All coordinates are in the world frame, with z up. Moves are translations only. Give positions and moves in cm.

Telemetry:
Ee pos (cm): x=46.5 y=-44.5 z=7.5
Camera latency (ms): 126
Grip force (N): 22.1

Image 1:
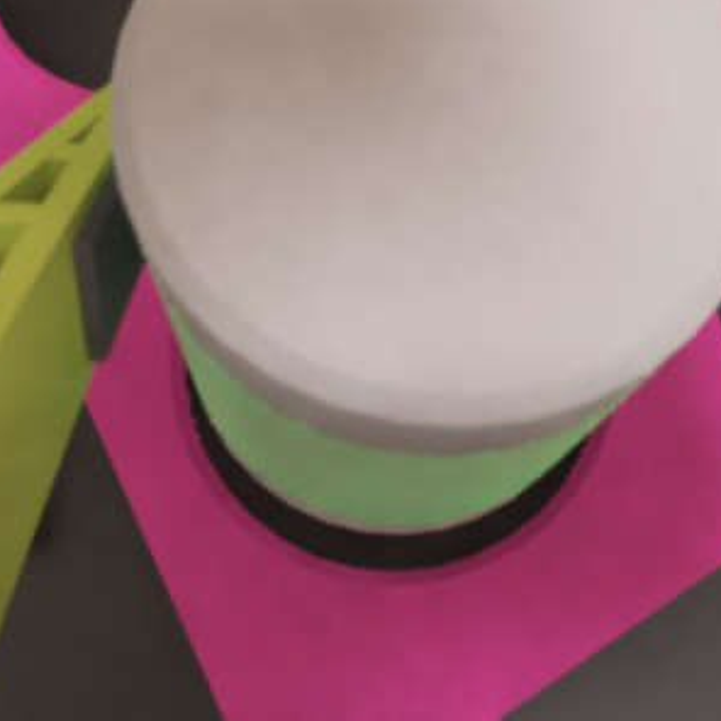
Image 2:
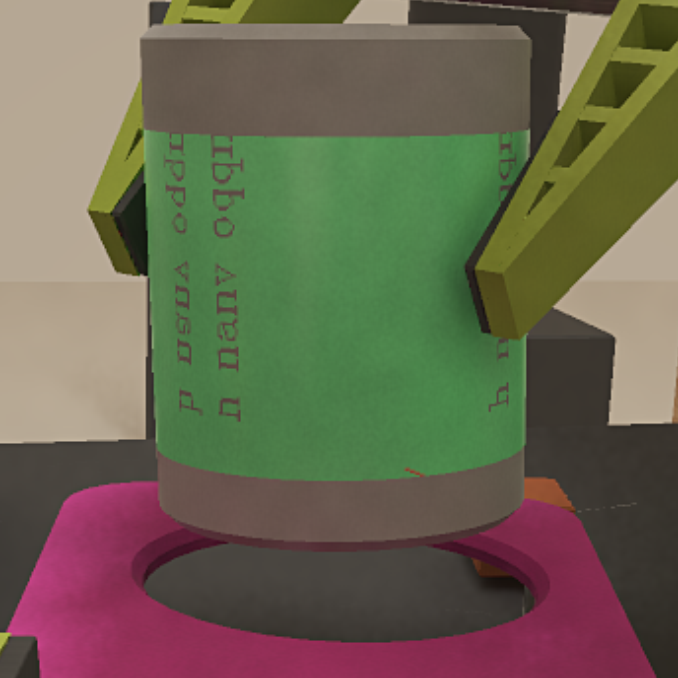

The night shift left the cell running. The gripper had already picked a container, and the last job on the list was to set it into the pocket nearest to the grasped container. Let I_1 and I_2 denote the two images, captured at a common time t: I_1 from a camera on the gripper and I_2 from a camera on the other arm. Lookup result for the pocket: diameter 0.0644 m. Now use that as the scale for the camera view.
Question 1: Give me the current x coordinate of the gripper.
46.5 cm
